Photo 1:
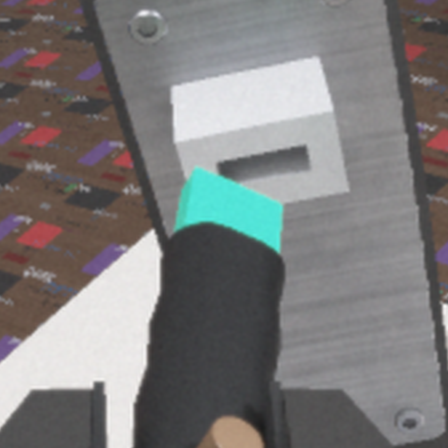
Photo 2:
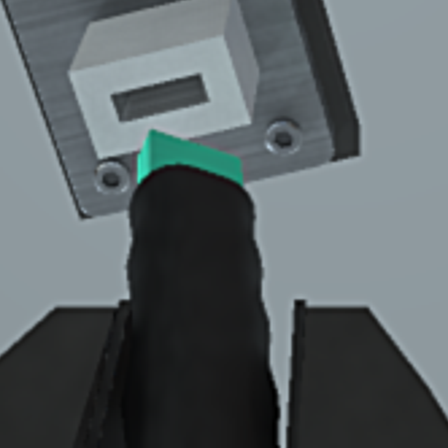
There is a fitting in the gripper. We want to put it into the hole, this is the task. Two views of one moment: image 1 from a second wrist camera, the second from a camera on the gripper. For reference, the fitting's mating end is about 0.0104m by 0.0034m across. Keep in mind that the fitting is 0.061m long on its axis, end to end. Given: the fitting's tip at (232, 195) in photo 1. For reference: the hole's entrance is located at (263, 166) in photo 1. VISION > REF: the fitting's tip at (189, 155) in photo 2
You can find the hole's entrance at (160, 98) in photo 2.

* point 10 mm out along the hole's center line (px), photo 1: (271, 212)
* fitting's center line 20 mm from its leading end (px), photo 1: (218, 310)
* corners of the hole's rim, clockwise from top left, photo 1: (214, 162), (306, 144), (312, 170), (221, 188)
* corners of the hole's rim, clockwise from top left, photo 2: (110, 94), (200, 73), (210, 102), (120, 123)
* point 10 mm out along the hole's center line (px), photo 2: (148, 139)
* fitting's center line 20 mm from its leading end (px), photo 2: (193, 248)
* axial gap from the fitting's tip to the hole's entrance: 9.7 mm
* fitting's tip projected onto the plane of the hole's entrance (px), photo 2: (198, 114)
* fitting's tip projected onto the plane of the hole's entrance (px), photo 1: (227, 150)
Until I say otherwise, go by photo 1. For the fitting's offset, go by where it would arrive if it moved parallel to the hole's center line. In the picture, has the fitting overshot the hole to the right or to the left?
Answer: It has overshot to the left.
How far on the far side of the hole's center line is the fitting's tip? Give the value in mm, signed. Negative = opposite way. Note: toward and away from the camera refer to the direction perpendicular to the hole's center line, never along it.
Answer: -2.7
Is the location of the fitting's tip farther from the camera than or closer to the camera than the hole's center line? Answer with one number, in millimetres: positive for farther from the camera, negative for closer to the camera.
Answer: -2.7
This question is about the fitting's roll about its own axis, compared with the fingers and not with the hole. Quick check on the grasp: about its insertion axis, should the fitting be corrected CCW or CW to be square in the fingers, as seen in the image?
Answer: CCW
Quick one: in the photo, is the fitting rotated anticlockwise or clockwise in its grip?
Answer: It's rotated clockwise in its grip.
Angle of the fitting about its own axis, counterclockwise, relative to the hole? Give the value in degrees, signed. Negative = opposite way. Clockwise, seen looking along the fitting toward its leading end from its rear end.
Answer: -38
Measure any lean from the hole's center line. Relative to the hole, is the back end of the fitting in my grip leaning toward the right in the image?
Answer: No
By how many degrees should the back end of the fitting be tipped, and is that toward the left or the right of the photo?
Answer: 8°, toward the right.
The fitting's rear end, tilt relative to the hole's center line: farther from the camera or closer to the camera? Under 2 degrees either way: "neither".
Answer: neither
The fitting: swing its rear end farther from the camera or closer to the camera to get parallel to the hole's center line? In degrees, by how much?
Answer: 1 degree closer
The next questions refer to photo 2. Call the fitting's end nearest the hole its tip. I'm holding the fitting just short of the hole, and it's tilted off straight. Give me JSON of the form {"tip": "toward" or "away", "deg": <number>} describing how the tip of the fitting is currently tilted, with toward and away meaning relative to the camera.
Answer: {"tip": "away", "deg": 4}
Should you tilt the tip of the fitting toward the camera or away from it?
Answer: toward
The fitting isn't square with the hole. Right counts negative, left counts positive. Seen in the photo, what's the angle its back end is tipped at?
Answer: -7°
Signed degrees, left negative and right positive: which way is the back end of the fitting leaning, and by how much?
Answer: +7°
